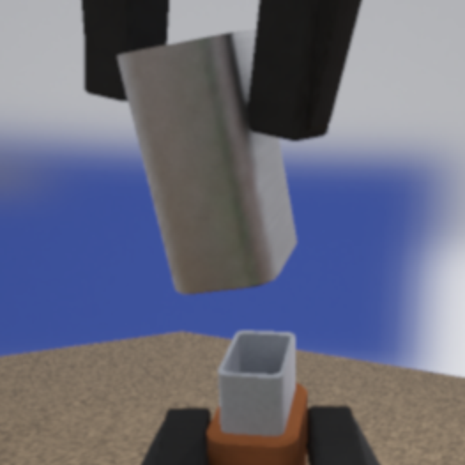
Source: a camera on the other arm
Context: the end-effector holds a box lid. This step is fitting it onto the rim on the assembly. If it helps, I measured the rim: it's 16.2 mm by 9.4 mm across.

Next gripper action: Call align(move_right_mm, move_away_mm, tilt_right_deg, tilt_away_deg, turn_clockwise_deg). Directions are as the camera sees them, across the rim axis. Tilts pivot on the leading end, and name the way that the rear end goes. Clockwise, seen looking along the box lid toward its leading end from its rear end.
align(2.3, 3.8, 10, -2, -3)
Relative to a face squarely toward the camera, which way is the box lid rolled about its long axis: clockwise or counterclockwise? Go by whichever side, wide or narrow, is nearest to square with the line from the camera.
Clockwise
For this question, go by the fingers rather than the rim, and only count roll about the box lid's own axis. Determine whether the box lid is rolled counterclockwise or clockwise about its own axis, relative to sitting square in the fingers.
Counterclockwise
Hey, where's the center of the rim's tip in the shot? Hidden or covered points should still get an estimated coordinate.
[258, 352]
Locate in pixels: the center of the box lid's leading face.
[239, 265]
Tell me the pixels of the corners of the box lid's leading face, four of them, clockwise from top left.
[211, 249], [300, 238], [273, 286], [168, 297]
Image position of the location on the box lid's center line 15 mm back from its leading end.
[216, 154]
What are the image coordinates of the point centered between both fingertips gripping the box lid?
[201, 113]
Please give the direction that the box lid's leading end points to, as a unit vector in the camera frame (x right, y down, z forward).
[0.18, 0.90, 0.40]
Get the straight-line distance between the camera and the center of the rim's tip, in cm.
10.9 cm
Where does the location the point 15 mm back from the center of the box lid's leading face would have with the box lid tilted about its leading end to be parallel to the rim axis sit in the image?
[235, 152]
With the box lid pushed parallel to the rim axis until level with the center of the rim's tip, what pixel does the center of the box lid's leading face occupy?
[242, 364]
